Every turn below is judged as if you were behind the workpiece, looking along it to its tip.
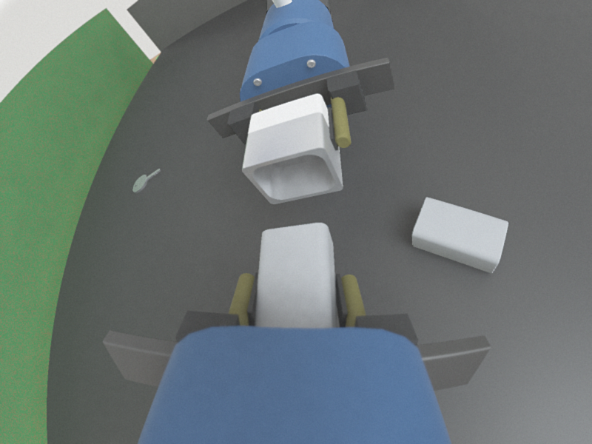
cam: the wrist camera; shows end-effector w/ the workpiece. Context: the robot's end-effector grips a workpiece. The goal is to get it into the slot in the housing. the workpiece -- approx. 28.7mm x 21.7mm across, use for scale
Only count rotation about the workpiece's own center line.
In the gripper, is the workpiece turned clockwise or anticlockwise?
Anticlockwise
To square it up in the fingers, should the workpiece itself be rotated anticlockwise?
No
